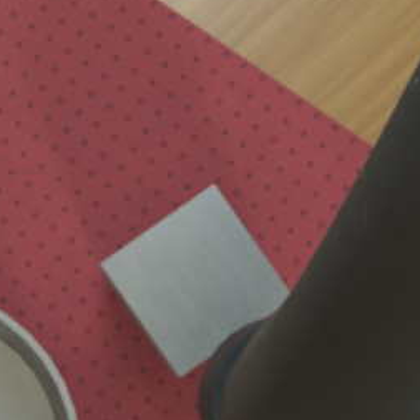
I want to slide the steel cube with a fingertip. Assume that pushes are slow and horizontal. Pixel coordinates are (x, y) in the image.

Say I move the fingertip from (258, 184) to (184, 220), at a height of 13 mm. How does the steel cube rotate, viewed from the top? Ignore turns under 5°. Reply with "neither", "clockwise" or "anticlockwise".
anticlockwise
